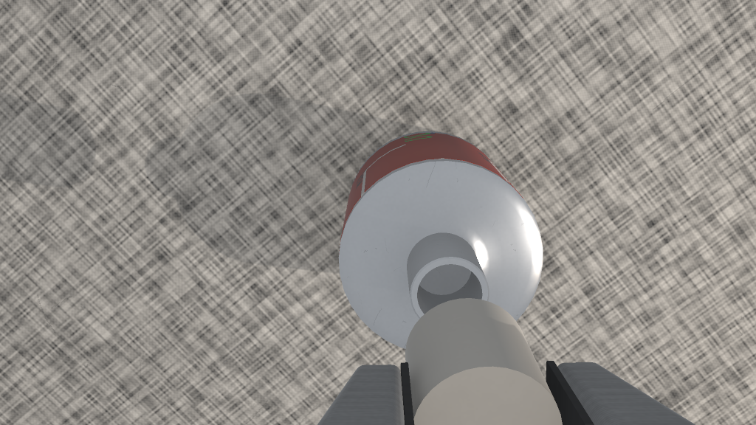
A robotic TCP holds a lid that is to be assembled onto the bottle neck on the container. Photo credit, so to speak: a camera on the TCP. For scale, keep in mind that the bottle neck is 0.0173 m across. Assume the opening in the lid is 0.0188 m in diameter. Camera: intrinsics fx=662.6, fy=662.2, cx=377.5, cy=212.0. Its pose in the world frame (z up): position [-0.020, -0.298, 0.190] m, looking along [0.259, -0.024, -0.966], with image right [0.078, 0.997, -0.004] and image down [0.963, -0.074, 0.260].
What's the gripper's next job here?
It's lined up and straight, so guide it straight on.
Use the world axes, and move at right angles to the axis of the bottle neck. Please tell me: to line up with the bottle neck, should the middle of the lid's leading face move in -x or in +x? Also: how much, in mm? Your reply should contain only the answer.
0.1 mm +x
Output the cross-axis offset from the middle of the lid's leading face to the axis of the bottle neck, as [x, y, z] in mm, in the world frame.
[0.1, 0.0, 0.0]
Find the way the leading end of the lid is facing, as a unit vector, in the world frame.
[0.00, 0.00, -1.00]
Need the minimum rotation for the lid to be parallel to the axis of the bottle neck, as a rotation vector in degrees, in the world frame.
[0, 0, 0]
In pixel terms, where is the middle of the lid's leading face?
(465, 353)
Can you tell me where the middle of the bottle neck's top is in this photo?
(449, 295)
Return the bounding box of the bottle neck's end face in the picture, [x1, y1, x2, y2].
[410, 257, 489, 331]
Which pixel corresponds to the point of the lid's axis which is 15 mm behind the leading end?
(477, 398)
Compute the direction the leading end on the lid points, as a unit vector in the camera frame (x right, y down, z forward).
[0.00, -0.26, 0.96]
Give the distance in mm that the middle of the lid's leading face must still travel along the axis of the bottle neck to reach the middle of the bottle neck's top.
27.6 mm
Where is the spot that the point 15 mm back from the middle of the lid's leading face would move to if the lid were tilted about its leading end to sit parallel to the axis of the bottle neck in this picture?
(477, 398)
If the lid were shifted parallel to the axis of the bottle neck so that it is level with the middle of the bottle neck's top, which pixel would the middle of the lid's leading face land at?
(449, 294)
